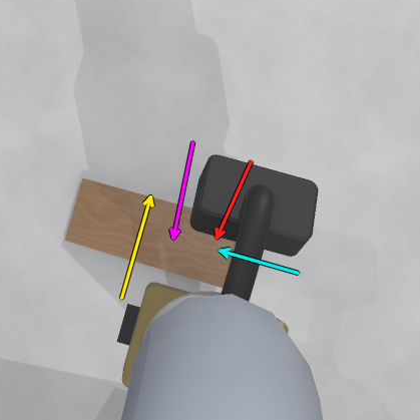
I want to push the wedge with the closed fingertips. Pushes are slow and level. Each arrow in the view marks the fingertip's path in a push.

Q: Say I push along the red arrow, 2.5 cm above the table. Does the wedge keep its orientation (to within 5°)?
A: No
